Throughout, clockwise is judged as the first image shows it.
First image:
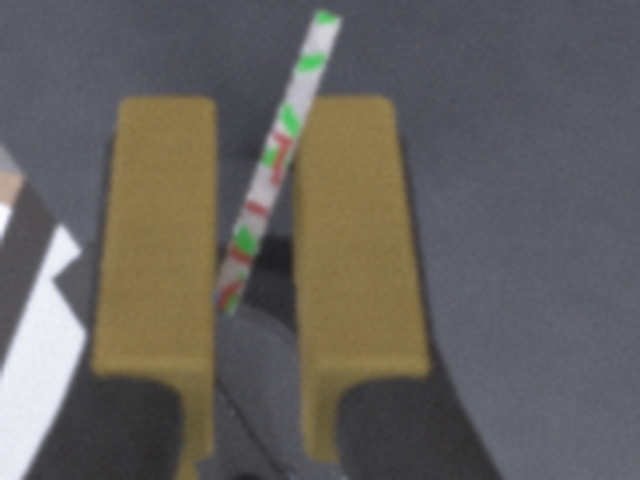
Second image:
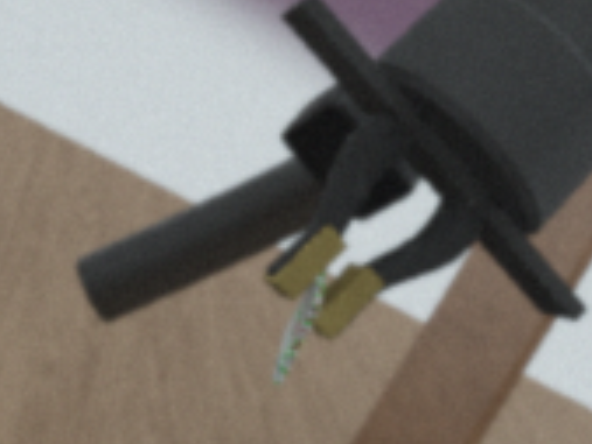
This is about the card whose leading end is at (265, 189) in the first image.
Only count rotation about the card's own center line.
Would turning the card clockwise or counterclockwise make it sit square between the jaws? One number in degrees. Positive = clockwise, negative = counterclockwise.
-23
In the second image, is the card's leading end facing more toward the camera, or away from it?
toward
